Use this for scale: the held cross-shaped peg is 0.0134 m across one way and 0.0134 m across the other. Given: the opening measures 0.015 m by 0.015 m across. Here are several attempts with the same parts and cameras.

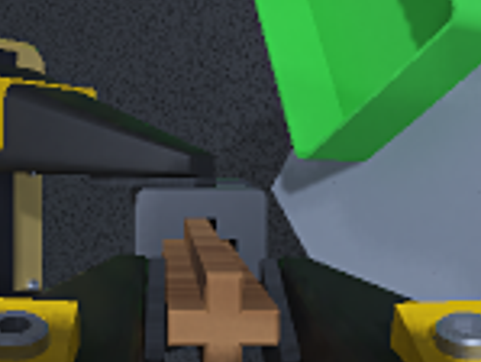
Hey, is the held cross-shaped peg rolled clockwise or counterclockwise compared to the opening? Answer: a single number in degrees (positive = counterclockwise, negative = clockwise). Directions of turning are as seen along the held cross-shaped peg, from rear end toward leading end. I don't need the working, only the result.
-1
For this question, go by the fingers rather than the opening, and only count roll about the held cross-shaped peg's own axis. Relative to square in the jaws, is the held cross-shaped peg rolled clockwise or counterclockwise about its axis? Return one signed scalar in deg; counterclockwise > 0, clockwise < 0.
0
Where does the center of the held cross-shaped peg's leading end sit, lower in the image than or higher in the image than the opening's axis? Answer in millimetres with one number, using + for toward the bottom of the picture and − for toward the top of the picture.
-1.2
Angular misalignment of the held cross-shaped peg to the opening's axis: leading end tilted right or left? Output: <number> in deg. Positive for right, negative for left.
1
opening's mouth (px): x=201, y=253
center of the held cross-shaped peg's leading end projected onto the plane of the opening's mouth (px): x=193, y=248
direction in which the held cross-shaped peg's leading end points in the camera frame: [-0.08, 0.12, 0.99]

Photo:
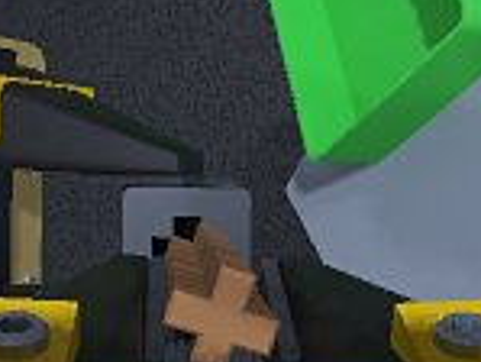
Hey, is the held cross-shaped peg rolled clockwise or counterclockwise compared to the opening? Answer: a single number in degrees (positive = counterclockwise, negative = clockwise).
-17
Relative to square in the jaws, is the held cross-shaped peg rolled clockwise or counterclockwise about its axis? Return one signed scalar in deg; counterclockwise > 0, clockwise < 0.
-17
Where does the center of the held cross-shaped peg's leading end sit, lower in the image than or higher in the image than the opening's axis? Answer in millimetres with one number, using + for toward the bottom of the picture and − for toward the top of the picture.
0.1
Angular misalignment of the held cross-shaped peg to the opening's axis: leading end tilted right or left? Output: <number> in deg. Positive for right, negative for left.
0
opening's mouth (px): x=186, y=251
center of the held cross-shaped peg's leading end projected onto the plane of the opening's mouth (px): x=198, y=251
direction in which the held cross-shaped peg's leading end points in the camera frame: [-0.07, 0.14, 0.99]

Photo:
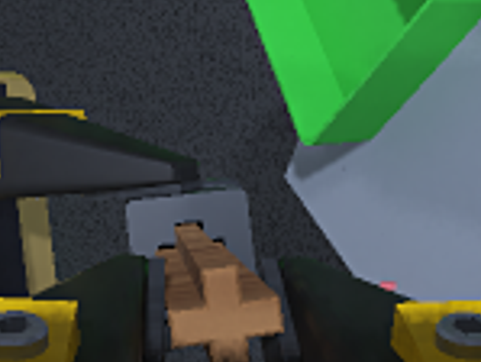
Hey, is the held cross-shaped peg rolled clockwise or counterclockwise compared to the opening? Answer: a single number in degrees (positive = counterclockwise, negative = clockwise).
1
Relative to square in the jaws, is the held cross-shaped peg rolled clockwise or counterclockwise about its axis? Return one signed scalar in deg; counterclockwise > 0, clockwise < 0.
8
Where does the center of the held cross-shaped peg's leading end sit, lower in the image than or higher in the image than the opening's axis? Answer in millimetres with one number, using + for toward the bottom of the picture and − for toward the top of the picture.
-1.4
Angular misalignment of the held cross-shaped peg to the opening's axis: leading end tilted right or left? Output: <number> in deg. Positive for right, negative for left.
-2
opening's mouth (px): x=192, y=254
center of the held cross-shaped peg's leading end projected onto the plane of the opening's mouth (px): x=187, y=248
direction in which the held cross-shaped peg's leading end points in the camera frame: [-0.10, 0.14, 0.98]

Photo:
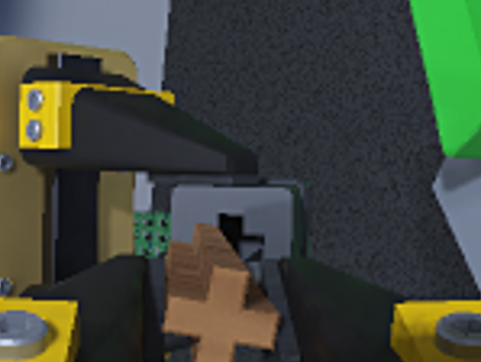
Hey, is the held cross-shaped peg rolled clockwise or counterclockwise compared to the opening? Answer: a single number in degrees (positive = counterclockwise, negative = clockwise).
-9
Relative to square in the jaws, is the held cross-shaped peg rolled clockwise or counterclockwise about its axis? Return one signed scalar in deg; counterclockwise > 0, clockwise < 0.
-9
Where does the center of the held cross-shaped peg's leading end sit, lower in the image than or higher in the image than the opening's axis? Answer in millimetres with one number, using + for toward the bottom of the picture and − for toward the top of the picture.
0.0
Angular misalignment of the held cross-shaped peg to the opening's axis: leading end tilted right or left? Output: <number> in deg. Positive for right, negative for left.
-13
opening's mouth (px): x=230, y=247
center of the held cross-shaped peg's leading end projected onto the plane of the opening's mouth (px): x=215, y=247
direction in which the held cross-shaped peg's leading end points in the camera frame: [-0.07, 0.14, 0.99]

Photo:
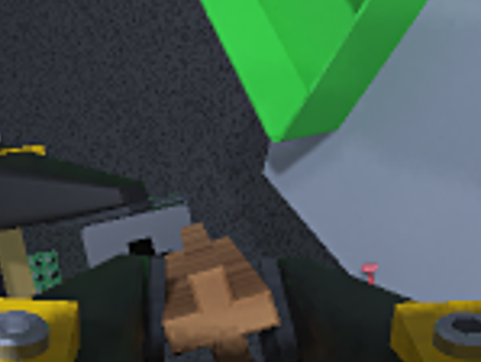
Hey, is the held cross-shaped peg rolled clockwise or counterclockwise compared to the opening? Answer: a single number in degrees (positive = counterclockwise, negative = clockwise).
3
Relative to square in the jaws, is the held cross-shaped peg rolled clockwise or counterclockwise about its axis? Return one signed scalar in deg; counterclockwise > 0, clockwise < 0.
18
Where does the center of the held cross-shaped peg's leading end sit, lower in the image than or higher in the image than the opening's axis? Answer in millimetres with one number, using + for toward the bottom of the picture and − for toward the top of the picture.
-7.5
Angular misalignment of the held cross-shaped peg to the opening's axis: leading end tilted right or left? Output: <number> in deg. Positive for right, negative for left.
0
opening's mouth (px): x=146, y=268
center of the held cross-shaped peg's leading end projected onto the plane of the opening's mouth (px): x=194, y=239
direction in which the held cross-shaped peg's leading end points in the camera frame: [-0.07, 0.14, 0.99]
